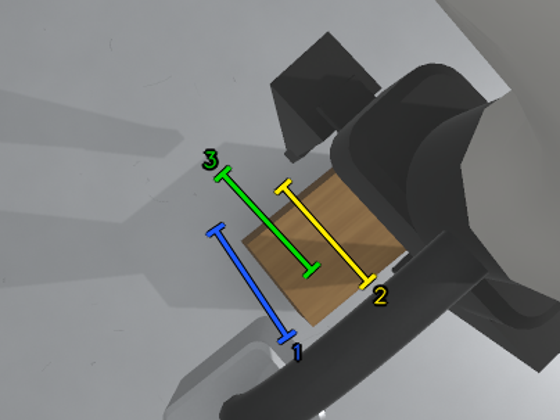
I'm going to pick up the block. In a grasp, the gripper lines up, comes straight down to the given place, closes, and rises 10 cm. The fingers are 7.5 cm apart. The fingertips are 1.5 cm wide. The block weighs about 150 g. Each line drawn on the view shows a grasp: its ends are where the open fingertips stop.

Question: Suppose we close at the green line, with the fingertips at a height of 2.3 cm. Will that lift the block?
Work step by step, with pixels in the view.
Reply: Open fingertips: (222, 173) and (311, 270)
Way in: a finger hits the block at (312, 288).
Answer: No.
